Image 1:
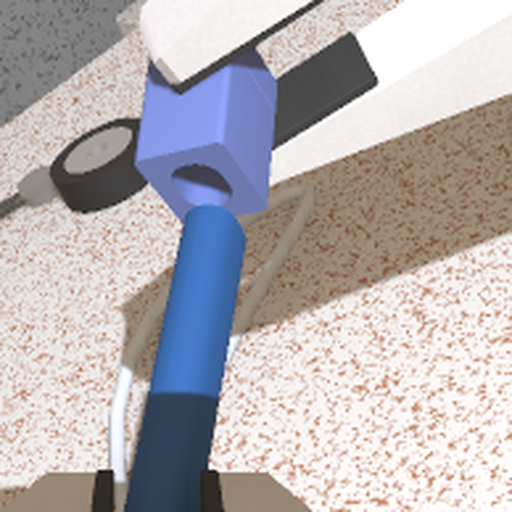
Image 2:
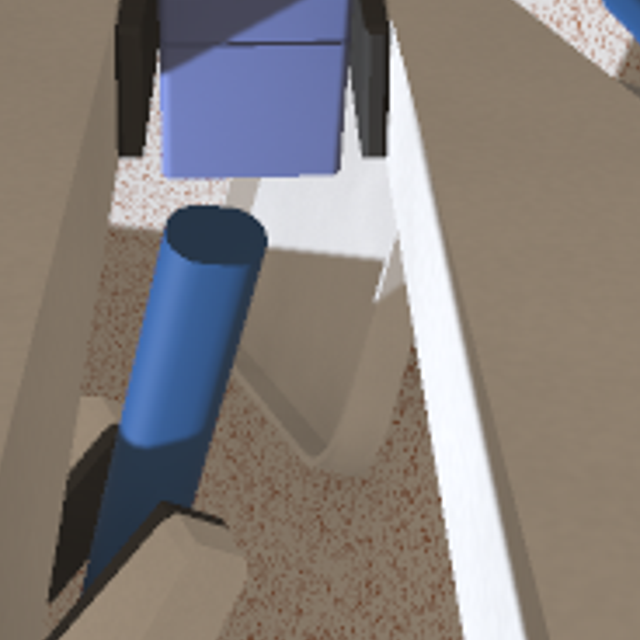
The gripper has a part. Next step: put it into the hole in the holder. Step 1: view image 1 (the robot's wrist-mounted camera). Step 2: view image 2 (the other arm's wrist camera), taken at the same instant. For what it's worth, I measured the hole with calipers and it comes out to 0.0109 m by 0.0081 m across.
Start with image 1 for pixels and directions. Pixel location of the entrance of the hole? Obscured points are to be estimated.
(202, 186)
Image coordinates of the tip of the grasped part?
(215, 231)
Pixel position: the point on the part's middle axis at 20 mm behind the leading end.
(194, 341)
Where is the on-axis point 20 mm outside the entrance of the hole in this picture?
(189, 301)
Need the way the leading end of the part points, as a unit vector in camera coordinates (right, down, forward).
[0.15, -0.83, 0.54]
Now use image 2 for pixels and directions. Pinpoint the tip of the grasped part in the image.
(216, 234)
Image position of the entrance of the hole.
(248, 122)
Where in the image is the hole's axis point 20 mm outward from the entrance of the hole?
(244, 252)
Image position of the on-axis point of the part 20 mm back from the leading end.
(184, 357)
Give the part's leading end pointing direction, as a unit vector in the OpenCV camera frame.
[0.18, -0.78, -0.60]
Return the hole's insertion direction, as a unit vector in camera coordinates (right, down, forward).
[0.02, -0.78, -0.63]
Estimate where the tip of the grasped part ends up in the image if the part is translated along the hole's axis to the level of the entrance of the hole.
(217, 159)
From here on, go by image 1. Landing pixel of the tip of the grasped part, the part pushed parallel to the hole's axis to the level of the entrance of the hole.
(222, 166)
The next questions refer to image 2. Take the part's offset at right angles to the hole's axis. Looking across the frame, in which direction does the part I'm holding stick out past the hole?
To the left.
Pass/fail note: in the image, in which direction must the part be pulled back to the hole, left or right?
Right
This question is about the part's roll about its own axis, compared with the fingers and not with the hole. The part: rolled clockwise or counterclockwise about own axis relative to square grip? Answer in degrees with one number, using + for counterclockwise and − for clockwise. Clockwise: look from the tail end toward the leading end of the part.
26
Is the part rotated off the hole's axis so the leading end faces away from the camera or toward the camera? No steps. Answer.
Away
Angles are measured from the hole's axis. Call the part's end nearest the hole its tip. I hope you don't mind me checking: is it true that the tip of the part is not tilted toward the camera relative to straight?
Yes
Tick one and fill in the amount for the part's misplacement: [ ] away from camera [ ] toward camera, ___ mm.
Toward camera, 5.0 mm
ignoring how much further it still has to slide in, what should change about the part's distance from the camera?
make it farther
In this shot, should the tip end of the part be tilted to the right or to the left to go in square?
It should be tilted to the left.
